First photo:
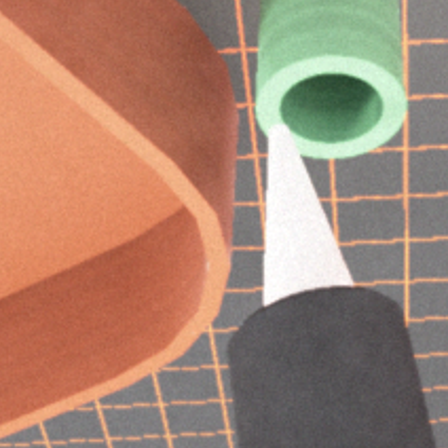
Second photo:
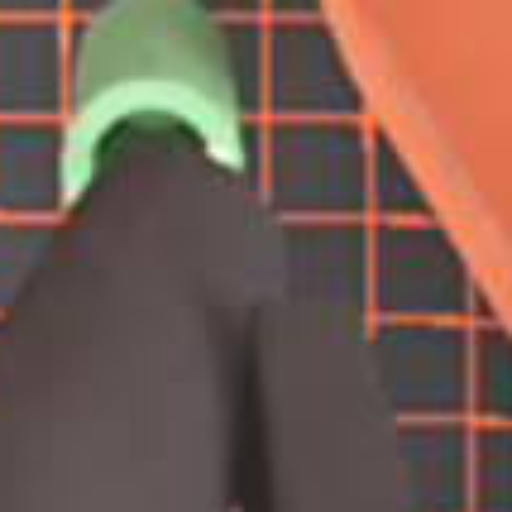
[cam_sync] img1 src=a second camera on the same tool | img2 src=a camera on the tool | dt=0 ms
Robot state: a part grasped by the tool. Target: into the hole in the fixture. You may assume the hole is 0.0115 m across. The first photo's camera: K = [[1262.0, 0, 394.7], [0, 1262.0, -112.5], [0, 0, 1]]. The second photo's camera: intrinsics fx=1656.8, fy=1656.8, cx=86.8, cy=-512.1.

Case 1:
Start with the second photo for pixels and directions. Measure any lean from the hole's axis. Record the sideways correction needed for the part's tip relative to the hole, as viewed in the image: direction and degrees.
Left, 9.1°
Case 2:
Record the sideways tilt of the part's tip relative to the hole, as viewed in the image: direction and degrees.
Right, 9.1°
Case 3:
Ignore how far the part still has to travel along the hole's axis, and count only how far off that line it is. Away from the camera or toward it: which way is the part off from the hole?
toward
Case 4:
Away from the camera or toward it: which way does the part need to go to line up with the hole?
away
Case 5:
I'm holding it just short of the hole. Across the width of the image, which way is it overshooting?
To the right.
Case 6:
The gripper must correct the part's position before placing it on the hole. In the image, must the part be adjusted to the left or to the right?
To the left
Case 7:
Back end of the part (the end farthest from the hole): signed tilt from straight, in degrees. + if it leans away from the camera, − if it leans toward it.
-6.1°
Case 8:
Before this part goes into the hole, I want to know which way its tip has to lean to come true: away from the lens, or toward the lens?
Toward the lens
